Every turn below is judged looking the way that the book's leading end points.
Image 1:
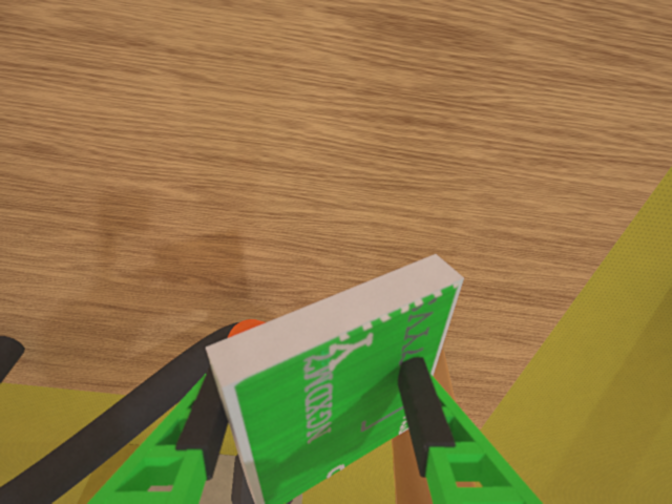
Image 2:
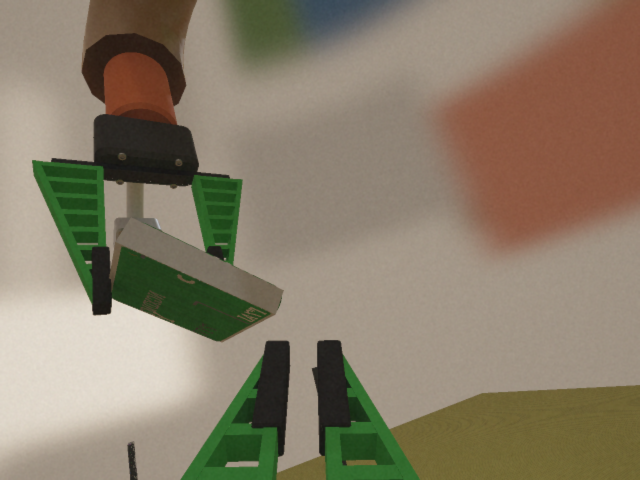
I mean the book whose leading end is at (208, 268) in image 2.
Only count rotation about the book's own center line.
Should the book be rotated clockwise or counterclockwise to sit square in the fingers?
clockwise
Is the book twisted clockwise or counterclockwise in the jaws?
counterclockwise
